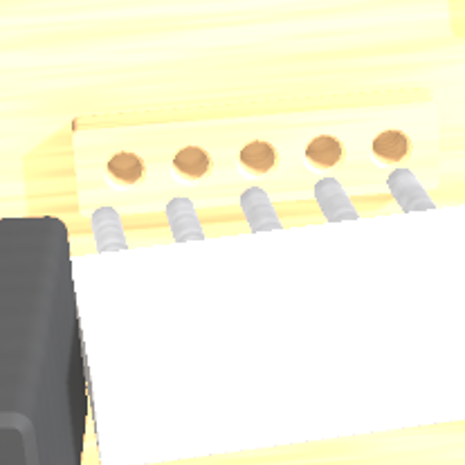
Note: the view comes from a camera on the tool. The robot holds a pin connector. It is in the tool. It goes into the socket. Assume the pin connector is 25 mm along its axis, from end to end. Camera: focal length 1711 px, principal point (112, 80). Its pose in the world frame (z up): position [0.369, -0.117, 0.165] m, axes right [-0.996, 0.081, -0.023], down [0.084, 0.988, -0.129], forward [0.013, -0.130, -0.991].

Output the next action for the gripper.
Swing the pin connector's back end 5° left, pivoting on its leading end. Move the pin connector 0.9 mm right and 3.9 mm away from the camera. Then guide it straight in.
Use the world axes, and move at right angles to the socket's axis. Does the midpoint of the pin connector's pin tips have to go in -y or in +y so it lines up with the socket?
+y
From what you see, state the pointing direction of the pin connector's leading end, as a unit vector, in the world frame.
[0.09, -0.47, -0.88]
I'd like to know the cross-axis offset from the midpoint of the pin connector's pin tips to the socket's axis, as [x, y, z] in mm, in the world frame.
[-1.4, 3.3, -1.9]
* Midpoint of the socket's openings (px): (257, 160)
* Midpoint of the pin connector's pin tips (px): (253, 199)
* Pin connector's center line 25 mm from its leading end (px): (337, 388)
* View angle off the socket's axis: 26°
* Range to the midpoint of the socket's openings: 13.1 cm
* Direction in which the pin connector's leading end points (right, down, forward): [-0.10, -0.34, 0.93]
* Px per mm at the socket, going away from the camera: 11.9
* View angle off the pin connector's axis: 26°
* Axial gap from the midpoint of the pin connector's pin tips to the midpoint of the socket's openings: 14.1 mm
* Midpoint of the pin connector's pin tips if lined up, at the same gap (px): (277, 247)
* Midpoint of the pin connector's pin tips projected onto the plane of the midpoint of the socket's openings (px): (235, 116)
